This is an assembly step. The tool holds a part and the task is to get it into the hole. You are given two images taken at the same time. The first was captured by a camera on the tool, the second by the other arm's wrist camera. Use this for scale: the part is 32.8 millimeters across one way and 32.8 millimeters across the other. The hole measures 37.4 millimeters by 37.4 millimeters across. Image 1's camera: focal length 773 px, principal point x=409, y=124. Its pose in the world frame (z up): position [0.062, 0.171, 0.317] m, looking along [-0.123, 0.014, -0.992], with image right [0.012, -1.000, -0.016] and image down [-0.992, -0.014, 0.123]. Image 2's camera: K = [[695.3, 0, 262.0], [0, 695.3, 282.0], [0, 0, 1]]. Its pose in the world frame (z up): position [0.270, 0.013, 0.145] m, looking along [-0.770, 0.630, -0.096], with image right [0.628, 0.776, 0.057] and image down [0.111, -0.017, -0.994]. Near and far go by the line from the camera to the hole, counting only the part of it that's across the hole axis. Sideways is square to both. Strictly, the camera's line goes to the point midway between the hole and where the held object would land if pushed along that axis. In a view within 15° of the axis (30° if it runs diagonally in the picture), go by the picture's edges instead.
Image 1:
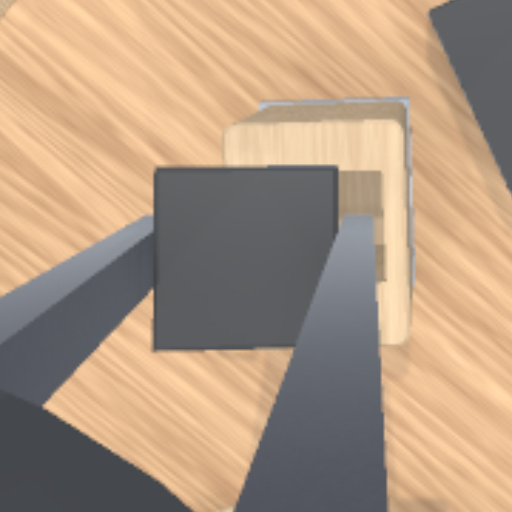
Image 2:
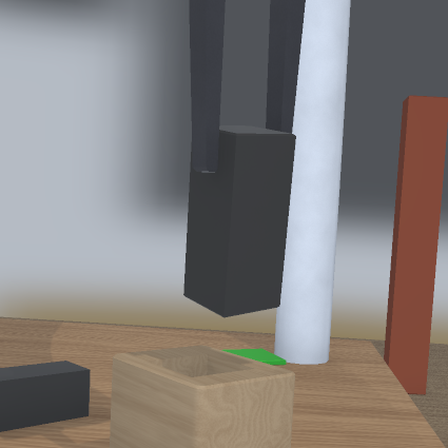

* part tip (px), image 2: x=231, y=302
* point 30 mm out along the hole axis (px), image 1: x=313, y=255
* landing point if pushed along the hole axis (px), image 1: x=297, y=199
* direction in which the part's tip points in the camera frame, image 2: [-0.08, 0.95, 0.30]
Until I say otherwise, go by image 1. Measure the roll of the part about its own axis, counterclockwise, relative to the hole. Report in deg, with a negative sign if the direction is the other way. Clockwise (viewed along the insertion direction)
-2
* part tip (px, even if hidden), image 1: x=279, y=223
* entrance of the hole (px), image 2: x=200, y=364
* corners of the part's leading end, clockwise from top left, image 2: x=186, y=297, x=237, y=288, x=277, y=307, x=224, y=317
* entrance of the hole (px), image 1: x=326, y=228
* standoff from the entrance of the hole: 31 mm
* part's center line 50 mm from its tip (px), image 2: x=239, y=198
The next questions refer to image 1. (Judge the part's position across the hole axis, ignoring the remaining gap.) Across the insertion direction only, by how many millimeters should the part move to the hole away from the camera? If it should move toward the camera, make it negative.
+3 mm
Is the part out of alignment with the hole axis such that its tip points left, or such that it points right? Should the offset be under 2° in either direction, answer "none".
none
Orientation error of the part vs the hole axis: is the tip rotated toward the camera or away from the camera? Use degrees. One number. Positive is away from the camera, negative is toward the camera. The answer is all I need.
12
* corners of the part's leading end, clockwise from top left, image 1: x=224, y=169, x=334, y=168, x=334, y=277, x=223, y=279
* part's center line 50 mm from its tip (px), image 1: x=262, y=240
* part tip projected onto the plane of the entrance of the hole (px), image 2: x=227, y=367
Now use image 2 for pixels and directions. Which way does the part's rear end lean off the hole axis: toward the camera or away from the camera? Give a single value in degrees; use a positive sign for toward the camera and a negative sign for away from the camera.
12
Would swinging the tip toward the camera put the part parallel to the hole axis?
yes
